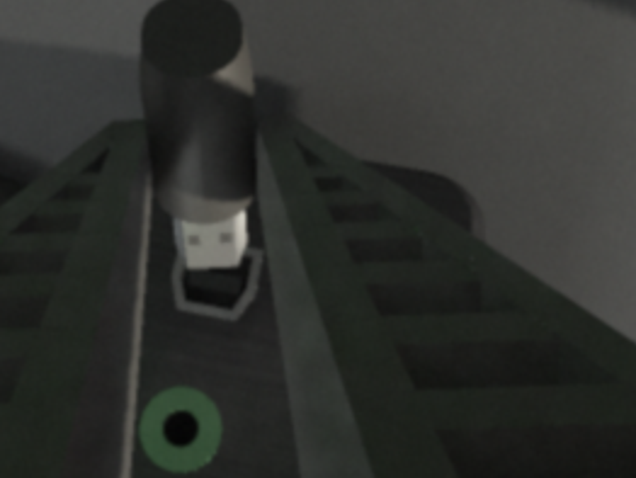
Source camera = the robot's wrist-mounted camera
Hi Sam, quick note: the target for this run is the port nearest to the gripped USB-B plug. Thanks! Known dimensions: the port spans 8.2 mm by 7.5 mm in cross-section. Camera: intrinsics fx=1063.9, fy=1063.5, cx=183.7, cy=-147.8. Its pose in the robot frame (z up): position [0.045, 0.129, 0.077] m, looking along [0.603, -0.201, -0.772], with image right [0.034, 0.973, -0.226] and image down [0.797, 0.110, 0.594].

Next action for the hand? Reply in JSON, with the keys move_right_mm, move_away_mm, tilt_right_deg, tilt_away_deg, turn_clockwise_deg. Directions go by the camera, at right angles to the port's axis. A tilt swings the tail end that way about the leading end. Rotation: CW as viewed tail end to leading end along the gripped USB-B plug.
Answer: {"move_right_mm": 0.3, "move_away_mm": 1.0, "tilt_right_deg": 2, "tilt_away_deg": -1, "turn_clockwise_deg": 14}

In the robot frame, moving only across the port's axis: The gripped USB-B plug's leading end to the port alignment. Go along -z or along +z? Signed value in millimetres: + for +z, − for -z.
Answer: -1.1

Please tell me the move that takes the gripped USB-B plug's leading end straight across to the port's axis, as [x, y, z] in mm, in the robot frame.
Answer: [0.0, 0.0, -1.1]

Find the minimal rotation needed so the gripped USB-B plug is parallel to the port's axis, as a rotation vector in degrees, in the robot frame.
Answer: [0, 0, -2]

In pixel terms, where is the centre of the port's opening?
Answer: (214, 277)

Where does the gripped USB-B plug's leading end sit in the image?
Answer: (211, 239)

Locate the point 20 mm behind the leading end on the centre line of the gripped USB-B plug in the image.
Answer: (200, 127)

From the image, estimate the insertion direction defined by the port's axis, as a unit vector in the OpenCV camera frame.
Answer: [0.03, 0.80, 0.60]

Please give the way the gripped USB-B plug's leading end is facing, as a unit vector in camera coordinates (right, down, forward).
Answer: [0.07, 0.80, 0.59]

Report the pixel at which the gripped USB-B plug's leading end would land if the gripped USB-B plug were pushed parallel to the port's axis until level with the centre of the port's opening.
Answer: (212, 285)
